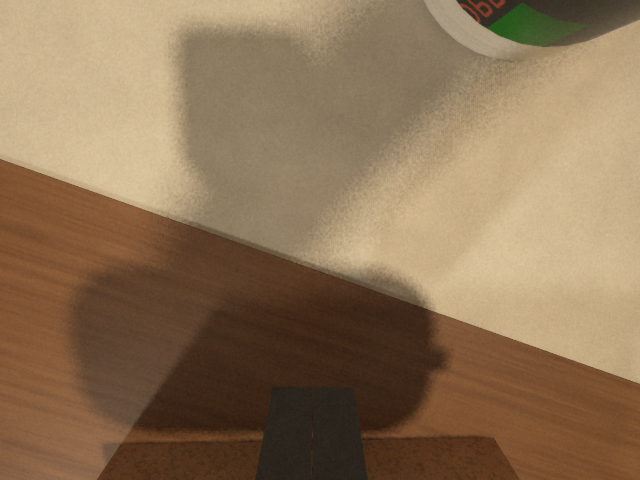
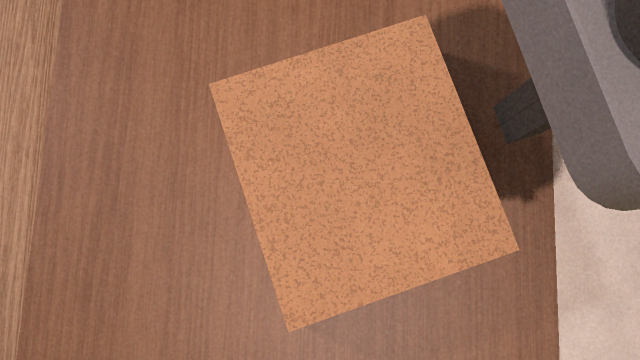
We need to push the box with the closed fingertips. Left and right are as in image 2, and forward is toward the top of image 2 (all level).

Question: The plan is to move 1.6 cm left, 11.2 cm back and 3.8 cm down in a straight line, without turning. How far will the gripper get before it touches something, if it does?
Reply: About 4.8 cm
